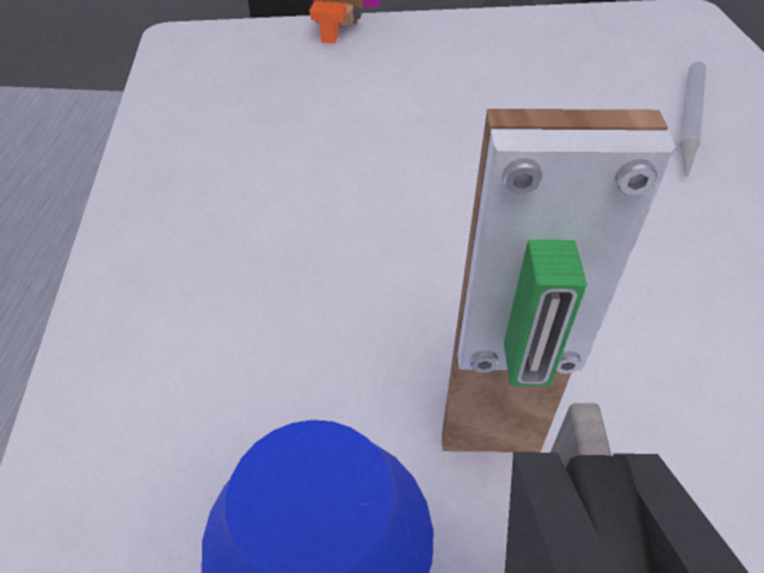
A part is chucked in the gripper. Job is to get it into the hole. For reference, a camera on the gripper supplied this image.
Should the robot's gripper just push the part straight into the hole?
Yes. It's lined up and straight, so push it straight in.
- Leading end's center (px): (565, 446)
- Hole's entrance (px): (544, 340)
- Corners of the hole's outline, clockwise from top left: (546, 291), (574, 291), (543, 382), (520, 381)
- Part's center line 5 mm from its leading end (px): (570, 472)
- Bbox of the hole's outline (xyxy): [520, 291, 574, 382]
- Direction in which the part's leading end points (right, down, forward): [0.01, -0.74, 0.67]
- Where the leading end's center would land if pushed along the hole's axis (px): (544, 340)
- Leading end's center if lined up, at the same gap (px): (565, 446)
